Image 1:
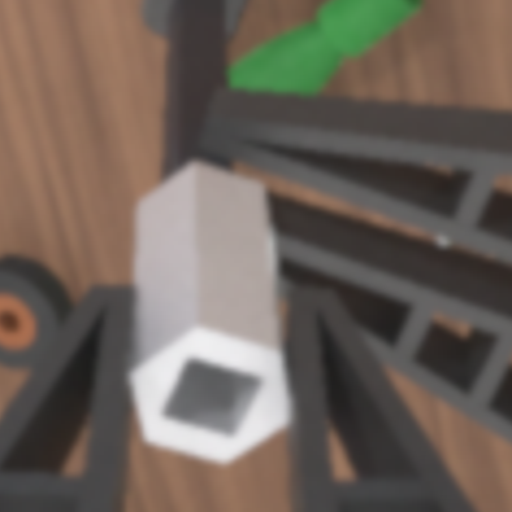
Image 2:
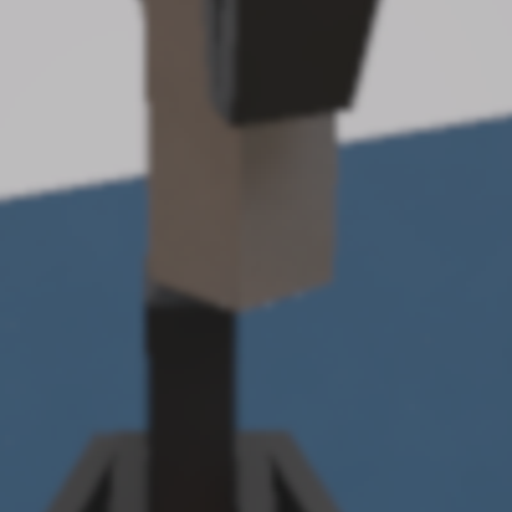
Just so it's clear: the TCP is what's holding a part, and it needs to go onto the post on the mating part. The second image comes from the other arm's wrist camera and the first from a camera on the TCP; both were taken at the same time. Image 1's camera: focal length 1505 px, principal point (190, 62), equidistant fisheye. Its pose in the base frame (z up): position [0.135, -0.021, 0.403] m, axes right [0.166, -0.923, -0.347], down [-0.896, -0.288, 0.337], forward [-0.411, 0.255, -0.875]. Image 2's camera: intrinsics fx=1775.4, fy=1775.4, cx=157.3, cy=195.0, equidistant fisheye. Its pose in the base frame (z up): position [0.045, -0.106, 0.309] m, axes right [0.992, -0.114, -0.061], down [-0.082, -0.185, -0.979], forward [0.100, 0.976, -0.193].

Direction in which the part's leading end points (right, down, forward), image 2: [0.02, 0.85, 0.53]
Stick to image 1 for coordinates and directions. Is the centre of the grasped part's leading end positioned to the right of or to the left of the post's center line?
Right
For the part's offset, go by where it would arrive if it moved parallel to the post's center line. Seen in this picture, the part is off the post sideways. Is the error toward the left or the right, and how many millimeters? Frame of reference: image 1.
Toward the right, 1.0 mm
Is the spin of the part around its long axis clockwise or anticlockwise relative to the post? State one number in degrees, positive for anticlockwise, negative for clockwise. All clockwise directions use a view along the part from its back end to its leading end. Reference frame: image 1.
-2.9
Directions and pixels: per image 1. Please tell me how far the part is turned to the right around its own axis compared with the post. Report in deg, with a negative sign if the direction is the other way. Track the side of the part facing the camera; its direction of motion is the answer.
2.9
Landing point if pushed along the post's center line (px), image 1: (206, 217)
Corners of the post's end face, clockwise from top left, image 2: (152, 247), (228, 247), (230, 290), (151, 291)
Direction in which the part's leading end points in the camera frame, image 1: [-0.01, -0.42, 0.91]
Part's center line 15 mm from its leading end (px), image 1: (209, 311)
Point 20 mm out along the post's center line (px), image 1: (196, 369)
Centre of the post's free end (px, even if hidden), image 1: (196, 248)
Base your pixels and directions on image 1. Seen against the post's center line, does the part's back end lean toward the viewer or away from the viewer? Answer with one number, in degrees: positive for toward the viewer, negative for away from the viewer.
-0.5
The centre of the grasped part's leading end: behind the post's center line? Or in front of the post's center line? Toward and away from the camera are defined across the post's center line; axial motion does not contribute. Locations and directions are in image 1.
In front
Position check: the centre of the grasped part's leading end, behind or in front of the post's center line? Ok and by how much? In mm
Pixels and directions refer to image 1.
3.4 mm in front
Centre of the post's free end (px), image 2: (190, 268)
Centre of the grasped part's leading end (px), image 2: (242, 254)
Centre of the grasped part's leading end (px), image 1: (206, 223)
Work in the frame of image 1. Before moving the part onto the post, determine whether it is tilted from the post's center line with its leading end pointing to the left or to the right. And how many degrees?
0.6° left
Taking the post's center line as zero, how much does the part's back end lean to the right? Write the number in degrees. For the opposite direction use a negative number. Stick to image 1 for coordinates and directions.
0.6
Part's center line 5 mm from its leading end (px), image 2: (242, 192)
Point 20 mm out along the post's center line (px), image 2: (187, 1)
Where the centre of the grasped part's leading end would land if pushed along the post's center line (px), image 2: (242, 266)
